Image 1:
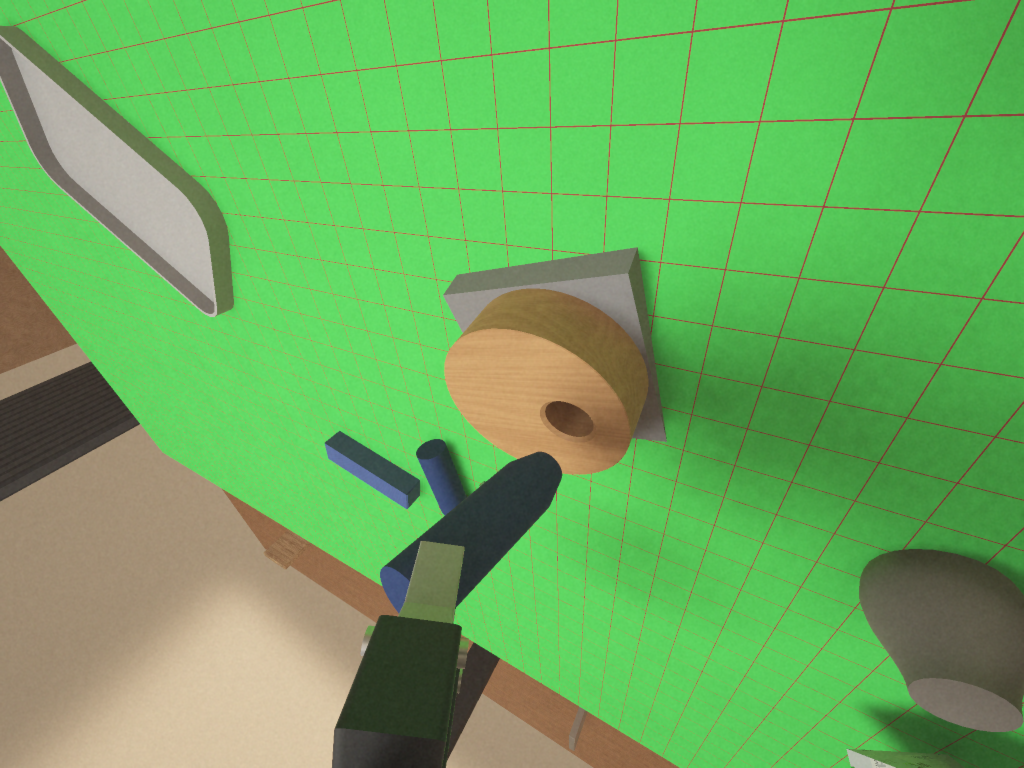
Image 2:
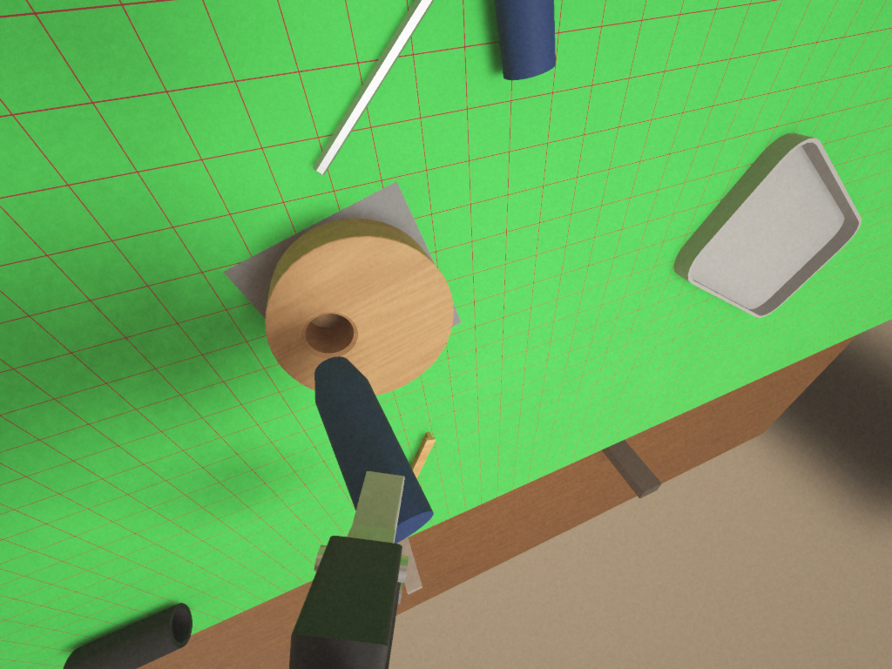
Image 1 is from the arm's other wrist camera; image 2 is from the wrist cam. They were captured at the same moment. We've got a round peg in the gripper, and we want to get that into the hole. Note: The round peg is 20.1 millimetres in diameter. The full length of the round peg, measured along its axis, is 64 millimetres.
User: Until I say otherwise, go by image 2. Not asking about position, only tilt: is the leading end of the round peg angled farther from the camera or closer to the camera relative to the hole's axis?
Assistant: Closer
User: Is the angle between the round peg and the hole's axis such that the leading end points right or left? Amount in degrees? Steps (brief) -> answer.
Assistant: Leading end at (332, 368)
50 mm back along its center line: (383, 486)
If it were straight, that would be at (343, 475)
The difference has a component of 40.1 px right
At about 3.53 px/mm, that's 40.1 / 3.53 = 11.4 mm
Its rear end leans asin(11.4 / 50) = 13° that way, so its leading end points left
=> Left, 13°
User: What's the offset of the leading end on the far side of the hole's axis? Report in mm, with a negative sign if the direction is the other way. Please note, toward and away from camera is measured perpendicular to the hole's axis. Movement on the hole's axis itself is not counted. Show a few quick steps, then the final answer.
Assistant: Image 2: leading end at (332, 368), hole at (330, 336)
Image 1: leading end at (545, 468), hole at (567, 422)
Let g be the gap along the axis, d the offset away from image 2's camera, and s the offset to the right in image 2
s ≈ -0.5 mm
In image 2 it looks 12.7 mm out along the axis: 0.52 g + 0.85 d = 12.7
In image 1 it looks 18.2 mm out along the axis: 0.81 g - 0.58 d + 0.07 s = 18.2
Solving: g = 23.1 mm, d = 0.8 mm
=> 0.8
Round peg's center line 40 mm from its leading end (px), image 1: (471, 539)
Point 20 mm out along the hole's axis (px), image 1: (547, 462)
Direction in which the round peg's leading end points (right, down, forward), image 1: [0.60, -0.37, 0.71]
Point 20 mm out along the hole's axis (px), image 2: (333, 362)
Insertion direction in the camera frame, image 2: [-0.31, -0.51, 0.80]
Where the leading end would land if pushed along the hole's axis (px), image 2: (329, 337)
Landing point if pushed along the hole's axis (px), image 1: (568, 421)
